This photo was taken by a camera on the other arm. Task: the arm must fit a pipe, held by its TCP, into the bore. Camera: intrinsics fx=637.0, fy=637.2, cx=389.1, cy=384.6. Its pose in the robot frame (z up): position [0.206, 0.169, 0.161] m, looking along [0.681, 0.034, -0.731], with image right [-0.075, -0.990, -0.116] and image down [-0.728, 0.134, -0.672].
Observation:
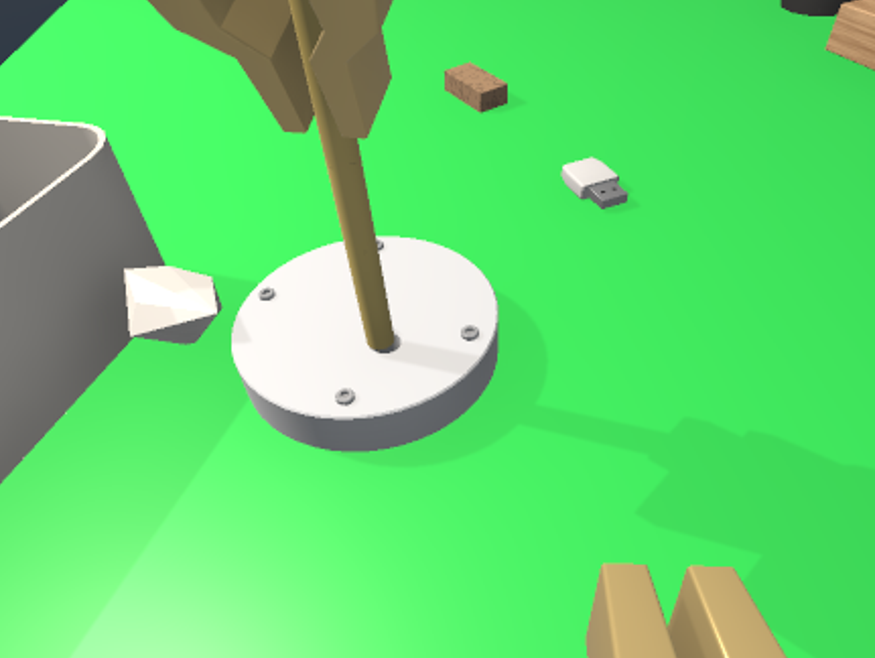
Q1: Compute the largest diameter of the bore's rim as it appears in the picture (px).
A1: 30 px

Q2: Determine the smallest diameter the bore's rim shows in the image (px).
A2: 20 px

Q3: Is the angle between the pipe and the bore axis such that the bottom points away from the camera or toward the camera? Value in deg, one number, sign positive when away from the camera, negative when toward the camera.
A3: -1

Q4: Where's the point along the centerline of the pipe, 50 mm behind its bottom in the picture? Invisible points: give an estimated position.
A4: (352, 202)

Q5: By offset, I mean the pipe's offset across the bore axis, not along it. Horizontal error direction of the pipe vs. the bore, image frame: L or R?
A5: L

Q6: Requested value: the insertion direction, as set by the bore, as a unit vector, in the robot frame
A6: [0.00, 0.00, -1.00]

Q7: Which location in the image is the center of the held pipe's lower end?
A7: (380, 340)

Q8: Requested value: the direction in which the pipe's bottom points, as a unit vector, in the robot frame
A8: [-0.02, -0.02, -1.00]

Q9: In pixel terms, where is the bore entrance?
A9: (386, 340)

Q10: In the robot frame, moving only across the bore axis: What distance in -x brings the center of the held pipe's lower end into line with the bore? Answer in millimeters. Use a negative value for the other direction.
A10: -2.7

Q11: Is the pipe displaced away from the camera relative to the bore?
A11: No

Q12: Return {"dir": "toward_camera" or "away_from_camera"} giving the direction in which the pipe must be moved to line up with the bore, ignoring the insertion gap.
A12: {"dir": "away_from_camera"}

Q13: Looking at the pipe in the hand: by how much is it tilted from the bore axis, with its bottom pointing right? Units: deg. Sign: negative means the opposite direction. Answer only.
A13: 1

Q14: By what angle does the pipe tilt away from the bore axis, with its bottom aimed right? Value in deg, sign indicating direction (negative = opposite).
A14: 1

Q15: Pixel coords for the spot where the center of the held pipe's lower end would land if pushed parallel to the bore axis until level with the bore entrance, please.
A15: (381, 346)

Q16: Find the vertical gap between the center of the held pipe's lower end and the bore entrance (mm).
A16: 3.1 mm
